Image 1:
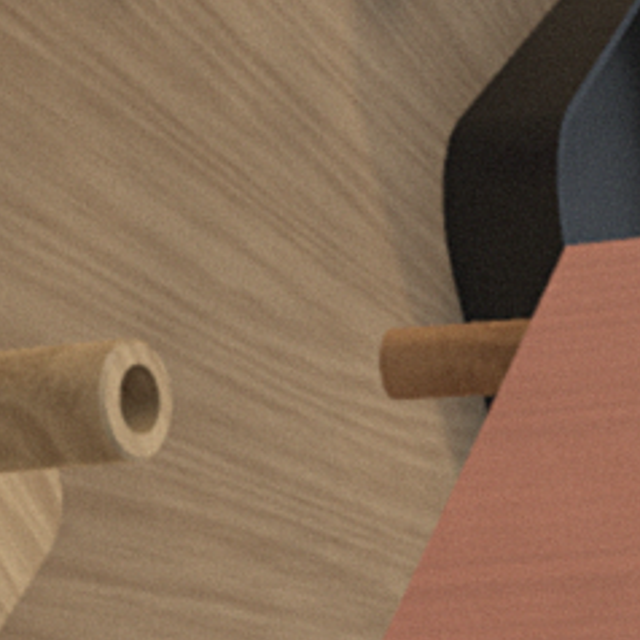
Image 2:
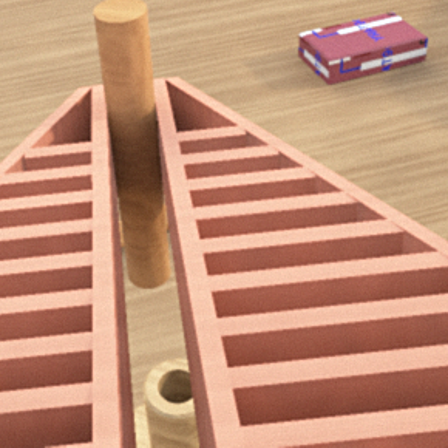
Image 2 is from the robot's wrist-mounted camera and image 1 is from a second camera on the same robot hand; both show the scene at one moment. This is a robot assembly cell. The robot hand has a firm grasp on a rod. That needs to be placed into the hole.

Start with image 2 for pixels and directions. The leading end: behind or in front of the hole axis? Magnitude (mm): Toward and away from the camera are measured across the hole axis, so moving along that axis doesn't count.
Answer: 0 mm
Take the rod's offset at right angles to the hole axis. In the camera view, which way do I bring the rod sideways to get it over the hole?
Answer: To the right
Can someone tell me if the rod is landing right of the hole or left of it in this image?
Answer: It's landing left of it.
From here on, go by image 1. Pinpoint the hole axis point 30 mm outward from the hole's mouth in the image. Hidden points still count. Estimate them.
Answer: (483, 368)
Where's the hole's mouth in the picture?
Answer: (140, 399)
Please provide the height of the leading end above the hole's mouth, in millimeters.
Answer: 23
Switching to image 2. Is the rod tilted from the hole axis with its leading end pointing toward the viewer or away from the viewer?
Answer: Away
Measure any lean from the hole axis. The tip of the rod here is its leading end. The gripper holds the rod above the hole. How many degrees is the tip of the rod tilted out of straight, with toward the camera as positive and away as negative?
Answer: -1.9°
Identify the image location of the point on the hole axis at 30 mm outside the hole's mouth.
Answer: (163, 232)
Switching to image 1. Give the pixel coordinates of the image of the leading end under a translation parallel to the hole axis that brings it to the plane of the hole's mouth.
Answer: (124, 389)
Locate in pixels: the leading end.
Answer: (394, 364)
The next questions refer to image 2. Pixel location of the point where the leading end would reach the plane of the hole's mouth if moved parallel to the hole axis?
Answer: (161, 388)
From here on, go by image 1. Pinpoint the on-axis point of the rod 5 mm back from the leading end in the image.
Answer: (454, 360)
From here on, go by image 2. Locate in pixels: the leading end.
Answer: (149, 272)
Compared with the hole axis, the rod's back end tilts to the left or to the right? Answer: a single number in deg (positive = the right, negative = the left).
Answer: 0.0
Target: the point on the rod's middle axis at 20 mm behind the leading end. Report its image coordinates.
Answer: (136, 153)
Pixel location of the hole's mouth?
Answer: (177, 386)
